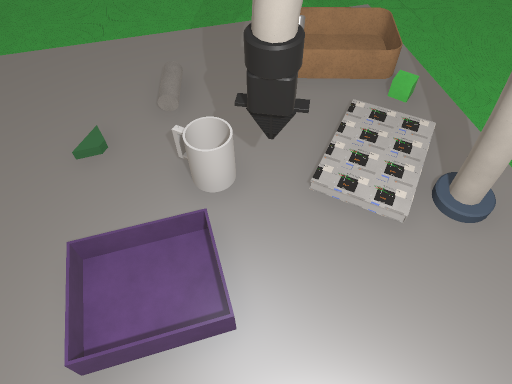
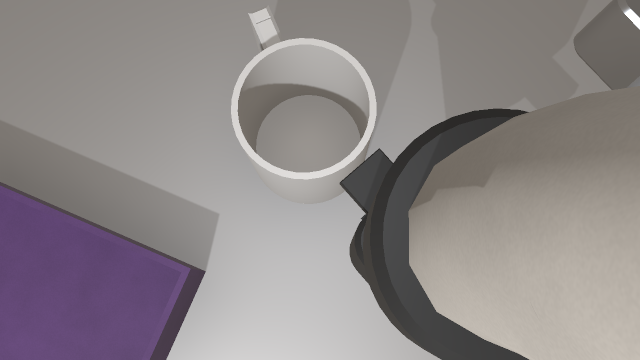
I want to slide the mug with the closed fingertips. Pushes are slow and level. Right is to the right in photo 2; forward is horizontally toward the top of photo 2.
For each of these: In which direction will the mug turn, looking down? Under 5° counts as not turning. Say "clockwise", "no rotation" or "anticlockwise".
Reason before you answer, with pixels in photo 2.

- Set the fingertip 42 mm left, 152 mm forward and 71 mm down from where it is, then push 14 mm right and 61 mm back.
Center of mass: (302, 122)
Path: (330, 18) to (354, 115)
Looking along the push, its line passes 31 mm left of the center of mass.
Pushing on the left turns it clockwise.
Answer: clockwise
